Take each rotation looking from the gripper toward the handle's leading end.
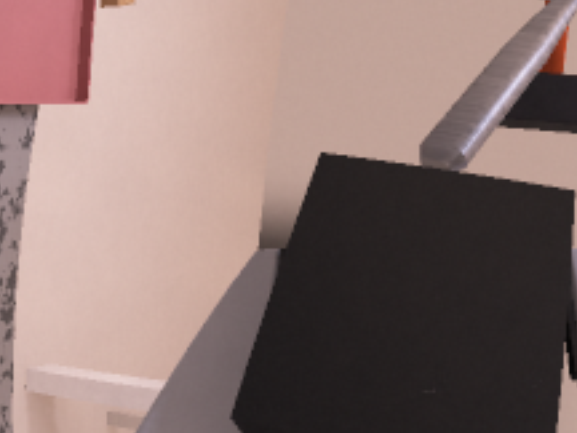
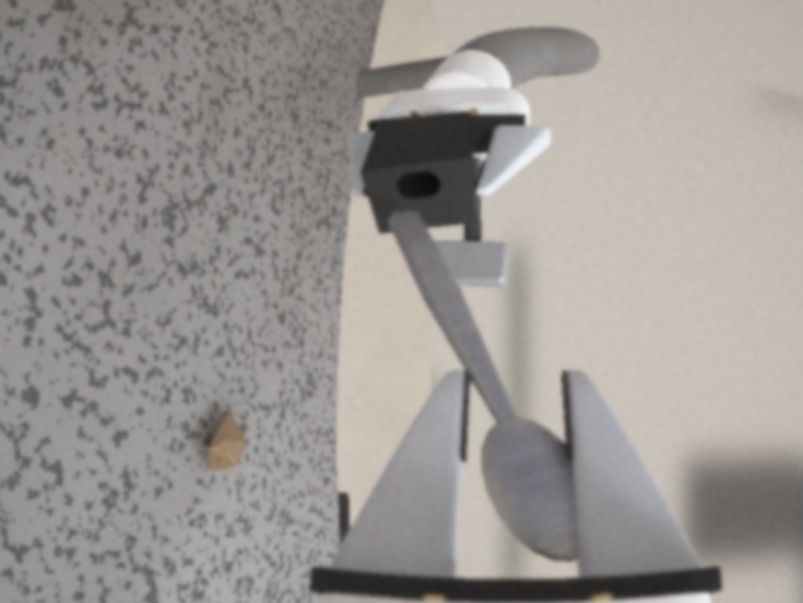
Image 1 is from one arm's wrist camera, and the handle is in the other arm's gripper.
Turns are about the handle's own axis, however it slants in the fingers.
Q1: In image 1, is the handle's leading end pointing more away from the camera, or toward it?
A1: Toward

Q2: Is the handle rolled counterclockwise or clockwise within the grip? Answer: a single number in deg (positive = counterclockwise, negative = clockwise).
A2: -16

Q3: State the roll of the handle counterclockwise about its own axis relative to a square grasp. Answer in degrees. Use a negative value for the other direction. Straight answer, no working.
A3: -16
